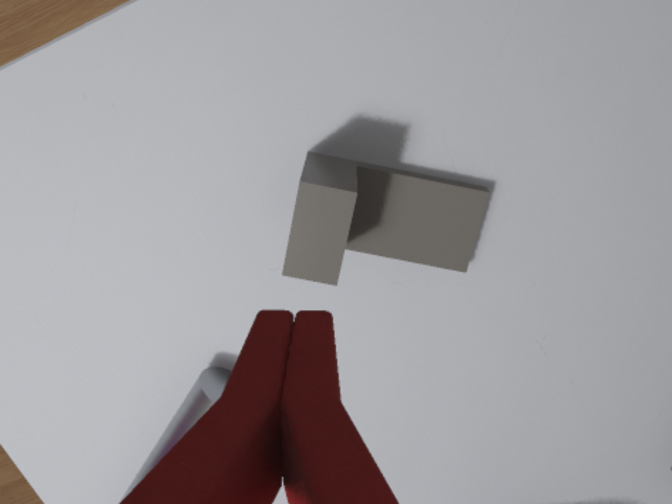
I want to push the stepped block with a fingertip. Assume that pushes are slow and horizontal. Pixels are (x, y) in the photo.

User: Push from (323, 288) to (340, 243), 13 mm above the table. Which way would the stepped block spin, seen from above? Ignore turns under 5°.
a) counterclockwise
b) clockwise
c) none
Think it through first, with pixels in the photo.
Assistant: In the photo, it goes mostly up.
The center of mass is at (352, 215). Projected to the push's height, it's at (352, 209).
The push's line passes through the center of mass.
Pushing up, through the center of mass, slides it with almost no turn.
Answer: c
